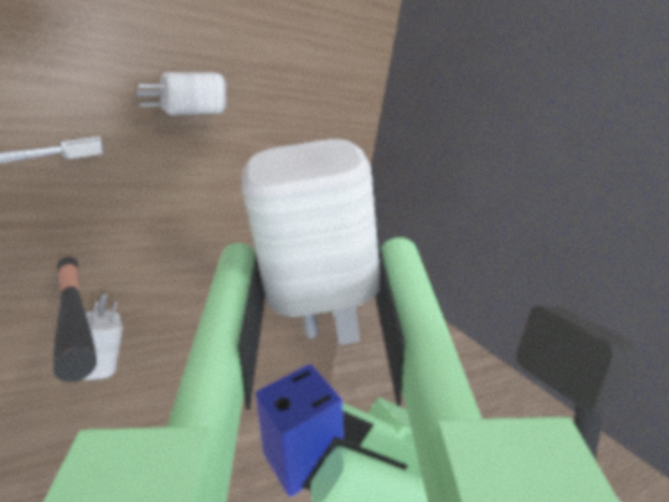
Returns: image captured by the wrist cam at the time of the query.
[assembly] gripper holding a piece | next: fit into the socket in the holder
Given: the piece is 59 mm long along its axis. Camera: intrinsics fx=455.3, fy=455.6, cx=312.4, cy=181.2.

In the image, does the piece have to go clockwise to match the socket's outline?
No.

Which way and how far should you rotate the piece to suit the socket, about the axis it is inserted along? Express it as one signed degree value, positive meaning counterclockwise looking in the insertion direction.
+27°

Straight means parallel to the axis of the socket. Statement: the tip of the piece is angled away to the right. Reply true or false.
true

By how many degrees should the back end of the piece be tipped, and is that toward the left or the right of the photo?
5°, toward the right.

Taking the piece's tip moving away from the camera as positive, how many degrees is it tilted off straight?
3°

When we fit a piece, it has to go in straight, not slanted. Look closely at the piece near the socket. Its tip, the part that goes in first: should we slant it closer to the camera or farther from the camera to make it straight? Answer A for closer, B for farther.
A

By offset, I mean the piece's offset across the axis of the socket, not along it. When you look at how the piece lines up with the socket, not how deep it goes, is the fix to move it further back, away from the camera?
No

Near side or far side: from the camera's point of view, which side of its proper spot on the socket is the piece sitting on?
Far side

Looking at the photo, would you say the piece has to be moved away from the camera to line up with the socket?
No

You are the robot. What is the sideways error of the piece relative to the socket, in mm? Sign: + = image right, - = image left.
+11 mm

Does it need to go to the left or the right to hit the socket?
left

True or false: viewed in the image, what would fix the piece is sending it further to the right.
False
